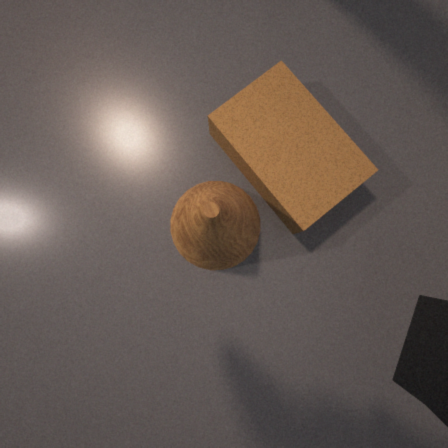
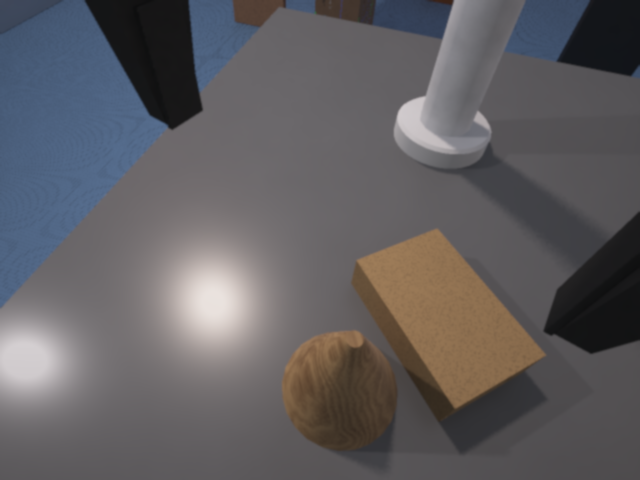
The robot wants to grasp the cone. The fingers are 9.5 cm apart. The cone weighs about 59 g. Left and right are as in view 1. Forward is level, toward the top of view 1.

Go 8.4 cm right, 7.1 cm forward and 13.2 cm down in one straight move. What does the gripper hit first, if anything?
Nothing
